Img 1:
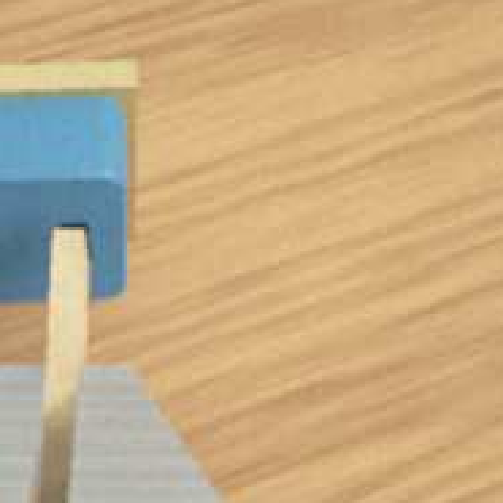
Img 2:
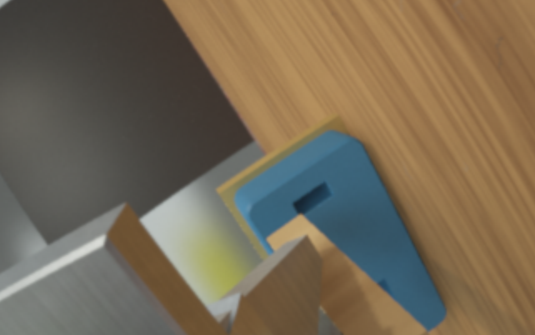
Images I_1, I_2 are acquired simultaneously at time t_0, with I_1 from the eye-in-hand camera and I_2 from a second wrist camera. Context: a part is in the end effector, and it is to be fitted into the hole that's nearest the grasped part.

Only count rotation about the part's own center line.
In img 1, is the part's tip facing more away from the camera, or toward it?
away
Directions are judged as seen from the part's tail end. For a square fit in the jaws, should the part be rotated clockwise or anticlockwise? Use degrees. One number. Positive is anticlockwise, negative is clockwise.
-1
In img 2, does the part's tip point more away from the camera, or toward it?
away
